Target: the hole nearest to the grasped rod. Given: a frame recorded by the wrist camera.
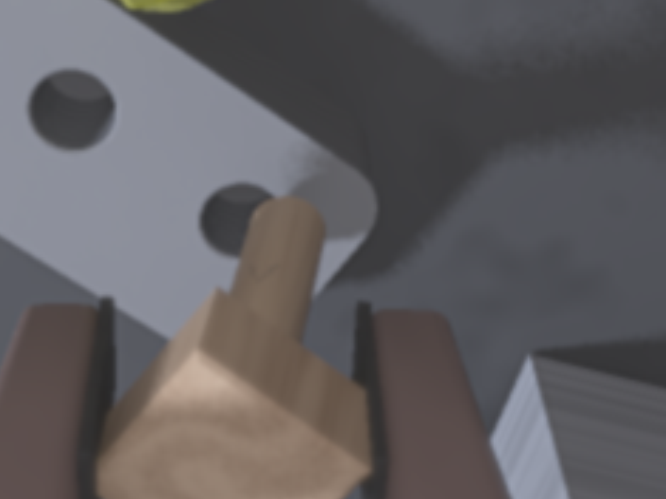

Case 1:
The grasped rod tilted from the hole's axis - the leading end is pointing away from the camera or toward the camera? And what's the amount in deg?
0°
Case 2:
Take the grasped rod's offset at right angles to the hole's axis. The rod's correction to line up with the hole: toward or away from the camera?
Away
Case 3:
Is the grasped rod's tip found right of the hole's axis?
yes
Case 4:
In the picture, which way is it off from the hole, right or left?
right
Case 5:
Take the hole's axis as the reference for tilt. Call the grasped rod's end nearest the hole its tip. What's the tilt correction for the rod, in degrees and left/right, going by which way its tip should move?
8° left
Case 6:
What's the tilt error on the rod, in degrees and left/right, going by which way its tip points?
8° right
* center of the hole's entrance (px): (242, 222)
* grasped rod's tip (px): (288, 230)
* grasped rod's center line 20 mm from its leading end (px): (258, 342)
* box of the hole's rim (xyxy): [201, 184, 284, 259]
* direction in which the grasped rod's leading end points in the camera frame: [0.16, -0.55, 0.82]
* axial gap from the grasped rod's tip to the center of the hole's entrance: 3 mm
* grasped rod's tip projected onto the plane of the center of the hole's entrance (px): (287, 213)
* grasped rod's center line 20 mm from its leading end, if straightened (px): (292, 341)
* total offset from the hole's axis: 4 mm
